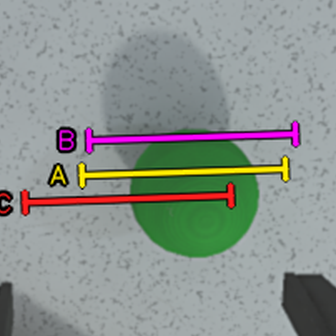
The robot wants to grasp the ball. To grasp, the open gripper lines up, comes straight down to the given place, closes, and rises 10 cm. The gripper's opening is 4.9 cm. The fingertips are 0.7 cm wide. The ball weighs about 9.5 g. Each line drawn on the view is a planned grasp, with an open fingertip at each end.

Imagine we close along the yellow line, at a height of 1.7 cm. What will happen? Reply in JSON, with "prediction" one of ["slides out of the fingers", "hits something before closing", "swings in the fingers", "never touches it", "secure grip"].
{"prediction": "secure grip"}
